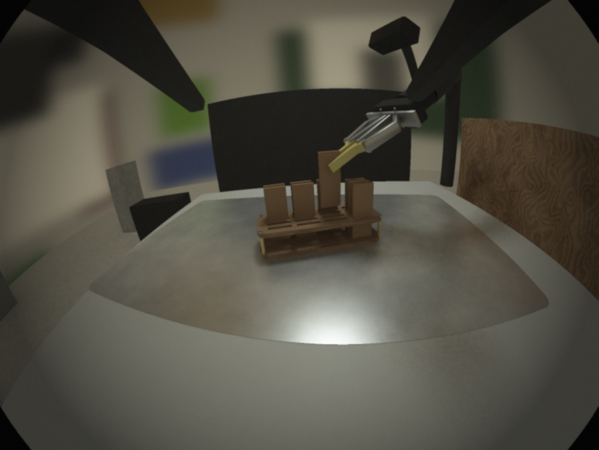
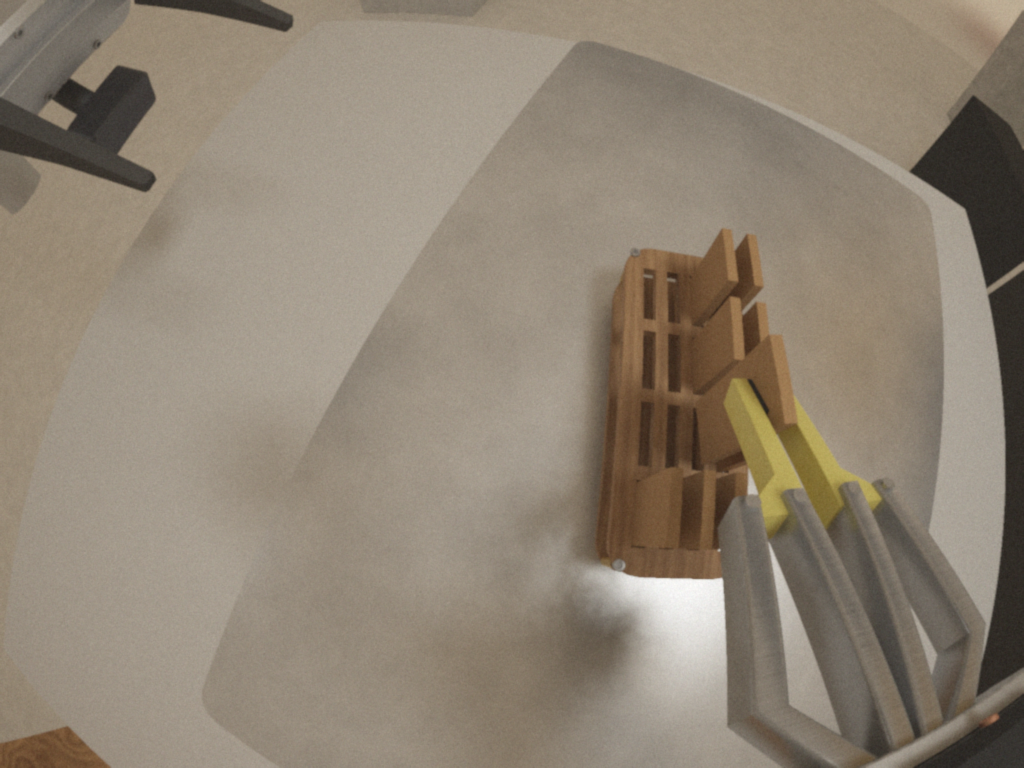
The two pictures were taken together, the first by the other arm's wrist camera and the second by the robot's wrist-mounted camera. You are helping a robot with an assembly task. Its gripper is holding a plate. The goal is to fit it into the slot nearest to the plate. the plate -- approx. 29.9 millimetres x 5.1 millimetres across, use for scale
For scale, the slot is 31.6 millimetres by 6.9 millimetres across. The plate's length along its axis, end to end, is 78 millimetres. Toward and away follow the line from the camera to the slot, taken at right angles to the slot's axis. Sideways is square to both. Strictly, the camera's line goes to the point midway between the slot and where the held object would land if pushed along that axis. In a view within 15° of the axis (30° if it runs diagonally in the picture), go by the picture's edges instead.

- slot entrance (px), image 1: x=330, y=212
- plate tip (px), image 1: x=330, y=206
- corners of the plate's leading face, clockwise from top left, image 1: x=320, y=207, x=339, y=204, x=340, y=205, x=321, y=208
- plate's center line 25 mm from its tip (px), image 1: x=330, y=189
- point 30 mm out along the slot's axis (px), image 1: x=330, y=192
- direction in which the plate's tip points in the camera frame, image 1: [0.07, 0.89, 0.45]
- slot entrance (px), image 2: x=698, y=438
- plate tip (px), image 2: x=703, y=432
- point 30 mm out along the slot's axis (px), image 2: x=724, y=424
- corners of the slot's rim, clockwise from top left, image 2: x=692, y=407, x=705, y=408, x=704, y=471, x=691, y=470
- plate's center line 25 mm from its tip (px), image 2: x=723, y=419
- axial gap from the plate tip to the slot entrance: 10.6 mm
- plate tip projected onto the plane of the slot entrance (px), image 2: x=695, y=437
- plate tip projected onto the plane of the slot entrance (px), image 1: x=330, y=213
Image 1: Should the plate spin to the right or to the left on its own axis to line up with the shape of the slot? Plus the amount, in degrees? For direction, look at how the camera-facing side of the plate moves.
7° left
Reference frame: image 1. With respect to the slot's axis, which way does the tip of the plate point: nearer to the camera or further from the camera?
further
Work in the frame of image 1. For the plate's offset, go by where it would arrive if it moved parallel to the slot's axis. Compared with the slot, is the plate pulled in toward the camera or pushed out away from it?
Pulled in
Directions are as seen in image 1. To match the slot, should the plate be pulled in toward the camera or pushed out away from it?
Pushed out
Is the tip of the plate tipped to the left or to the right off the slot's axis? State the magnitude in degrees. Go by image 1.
1° left
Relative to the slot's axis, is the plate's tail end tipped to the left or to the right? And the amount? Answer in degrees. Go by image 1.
1° right
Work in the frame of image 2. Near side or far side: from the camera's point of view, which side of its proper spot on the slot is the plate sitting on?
Near side
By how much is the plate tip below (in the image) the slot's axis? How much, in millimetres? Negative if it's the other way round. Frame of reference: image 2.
-1.4
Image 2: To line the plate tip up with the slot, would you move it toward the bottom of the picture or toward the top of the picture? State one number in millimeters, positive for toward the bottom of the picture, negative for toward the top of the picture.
1.4
